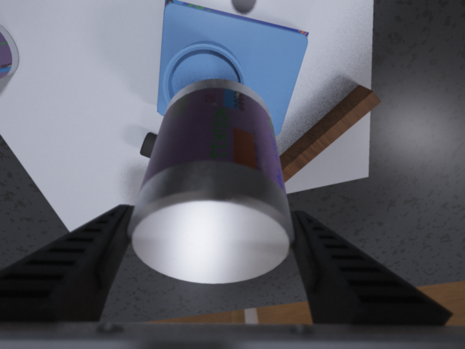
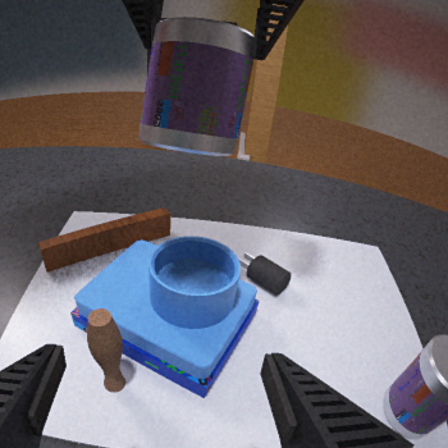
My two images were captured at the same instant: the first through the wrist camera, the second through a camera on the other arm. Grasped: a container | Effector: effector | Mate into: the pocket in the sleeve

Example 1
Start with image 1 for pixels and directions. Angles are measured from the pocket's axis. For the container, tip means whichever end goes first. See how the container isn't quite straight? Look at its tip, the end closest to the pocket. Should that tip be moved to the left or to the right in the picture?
Left
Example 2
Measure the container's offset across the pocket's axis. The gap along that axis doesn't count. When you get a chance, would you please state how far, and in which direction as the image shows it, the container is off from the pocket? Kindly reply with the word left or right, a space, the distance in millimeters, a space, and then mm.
right 11.4 mm
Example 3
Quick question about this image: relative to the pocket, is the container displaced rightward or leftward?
It's displaced rightward.
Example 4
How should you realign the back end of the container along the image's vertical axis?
Tilt it up
